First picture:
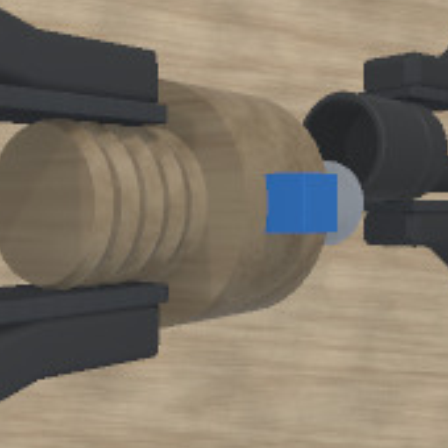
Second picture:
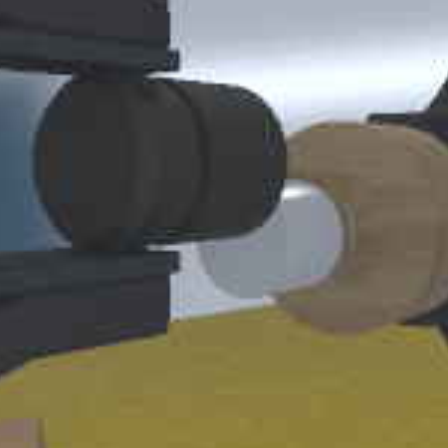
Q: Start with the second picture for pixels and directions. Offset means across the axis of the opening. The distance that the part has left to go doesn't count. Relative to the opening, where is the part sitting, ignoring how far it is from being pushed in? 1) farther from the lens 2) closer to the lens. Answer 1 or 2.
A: 2

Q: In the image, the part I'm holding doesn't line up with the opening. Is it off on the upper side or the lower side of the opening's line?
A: lower

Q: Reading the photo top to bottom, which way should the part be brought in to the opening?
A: Toward the top

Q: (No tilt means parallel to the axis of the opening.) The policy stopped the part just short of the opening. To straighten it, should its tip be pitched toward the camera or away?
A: Its tip should be pitched away from the camera.

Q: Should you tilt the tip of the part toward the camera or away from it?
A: away
